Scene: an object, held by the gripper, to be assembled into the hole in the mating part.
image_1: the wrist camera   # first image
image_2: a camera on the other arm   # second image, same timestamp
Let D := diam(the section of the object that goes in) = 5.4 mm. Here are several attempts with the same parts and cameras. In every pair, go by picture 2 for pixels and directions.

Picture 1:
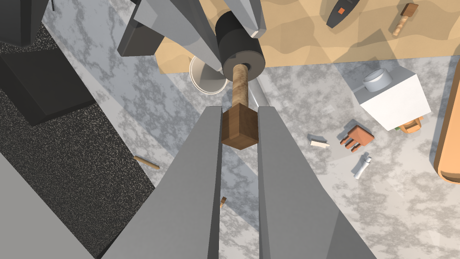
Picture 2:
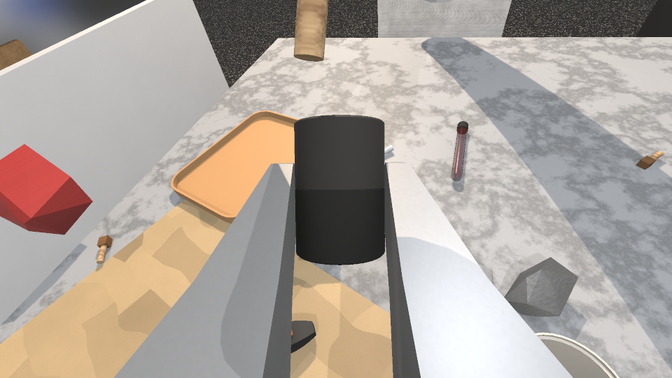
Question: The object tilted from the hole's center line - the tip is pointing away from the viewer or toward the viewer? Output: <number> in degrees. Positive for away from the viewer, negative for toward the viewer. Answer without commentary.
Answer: +9
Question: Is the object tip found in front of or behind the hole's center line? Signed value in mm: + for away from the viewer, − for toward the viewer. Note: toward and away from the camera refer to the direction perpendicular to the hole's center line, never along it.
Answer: -9.4
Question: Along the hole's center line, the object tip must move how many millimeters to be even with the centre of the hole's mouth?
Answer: 10.0 mm

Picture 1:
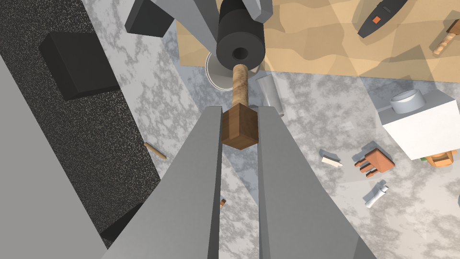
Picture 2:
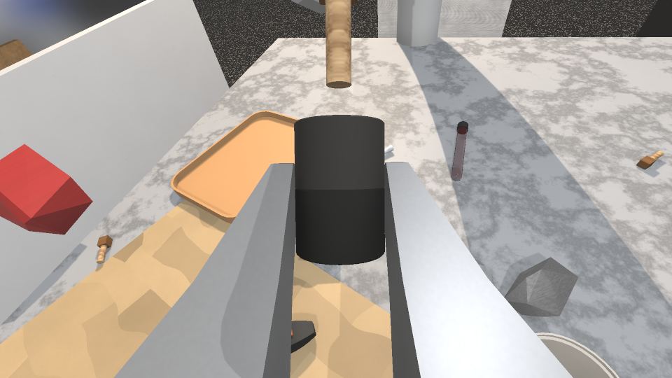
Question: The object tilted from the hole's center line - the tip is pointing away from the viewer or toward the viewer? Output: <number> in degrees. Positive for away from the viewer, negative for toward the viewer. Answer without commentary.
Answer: 0
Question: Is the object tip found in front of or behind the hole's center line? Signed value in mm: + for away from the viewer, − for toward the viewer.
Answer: 0.0
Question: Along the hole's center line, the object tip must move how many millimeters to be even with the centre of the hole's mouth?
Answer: 7.9 mm

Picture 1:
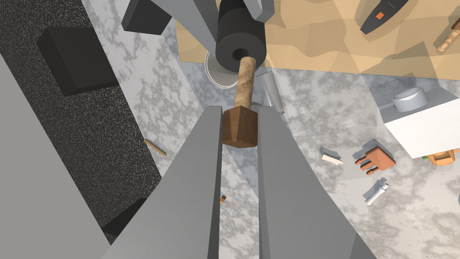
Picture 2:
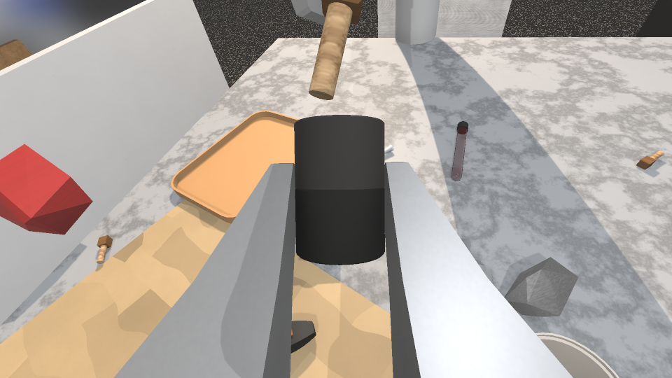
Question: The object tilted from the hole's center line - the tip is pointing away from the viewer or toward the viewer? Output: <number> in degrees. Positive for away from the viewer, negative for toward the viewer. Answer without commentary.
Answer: -3
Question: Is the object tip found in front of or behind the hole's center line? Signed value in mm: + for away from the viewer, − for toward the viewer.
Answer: +0.1
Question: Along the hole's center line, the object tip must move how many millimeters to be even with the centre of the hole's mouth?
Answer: 5.8 mm

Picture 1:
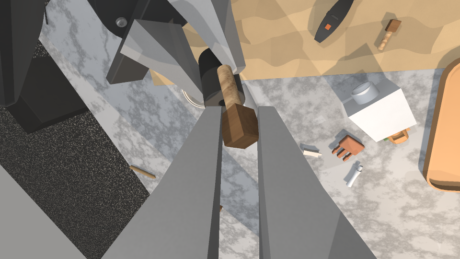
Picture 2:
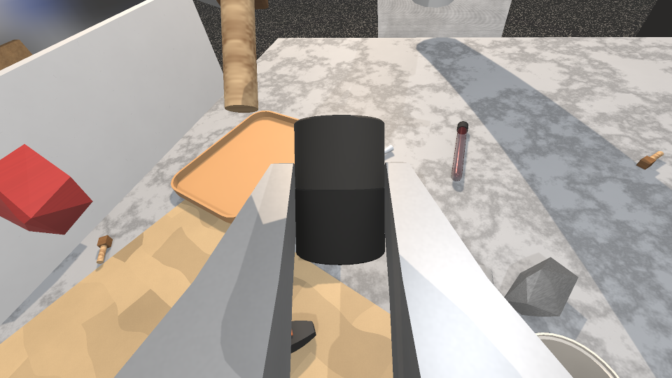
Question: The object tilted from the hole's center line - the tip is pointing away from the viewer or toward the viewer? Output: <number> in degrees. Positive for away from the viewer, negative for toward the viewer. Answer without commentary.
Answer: -2
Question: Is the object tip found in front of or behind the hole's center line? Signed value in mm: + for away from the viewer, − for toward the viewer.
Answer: -11.1
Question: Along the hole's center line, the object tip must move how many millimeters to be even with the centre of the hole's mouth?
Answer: 0.3 mm

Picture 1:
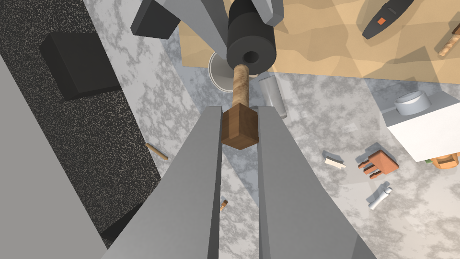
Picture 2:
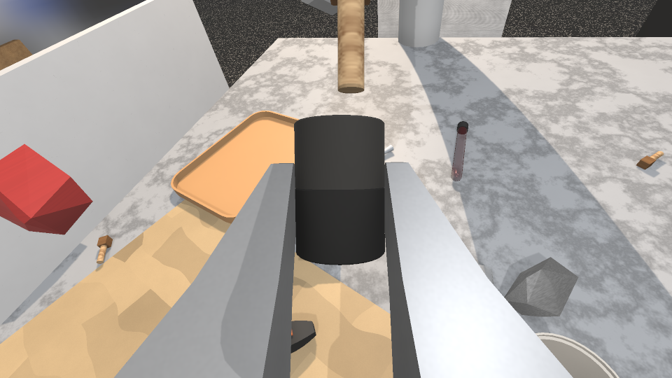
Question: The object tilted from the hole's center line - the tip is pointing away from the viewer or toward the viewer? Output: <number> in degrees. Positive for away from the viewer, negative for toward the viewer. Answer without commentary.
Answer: +1
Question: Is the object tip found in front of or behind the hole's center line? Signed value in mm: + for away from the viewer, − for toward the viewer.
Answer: -2.8
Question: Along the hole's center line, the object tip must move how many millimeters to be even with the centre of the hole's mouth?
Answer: 6.1 mm

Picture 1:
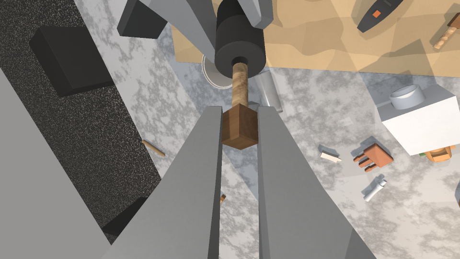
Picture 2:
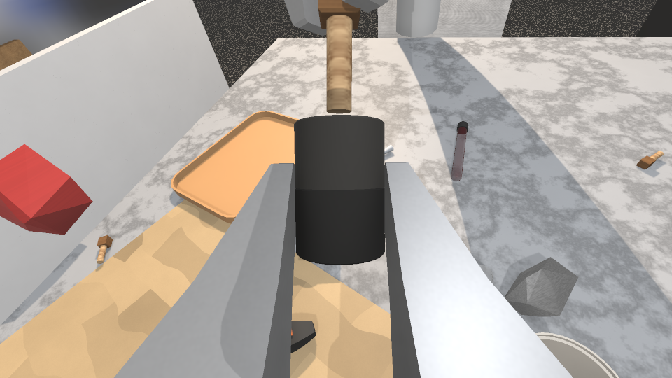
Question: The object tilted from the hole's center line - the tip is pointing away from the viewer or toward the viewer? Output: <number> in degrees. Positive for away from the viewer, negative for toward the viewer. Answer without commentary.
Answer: +1
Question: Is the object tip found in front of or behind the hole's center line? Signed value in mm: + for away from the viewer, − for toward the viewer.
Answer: -0.1
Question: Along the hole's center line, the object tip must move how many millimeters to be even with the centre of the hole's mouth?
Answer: 2.4 mm
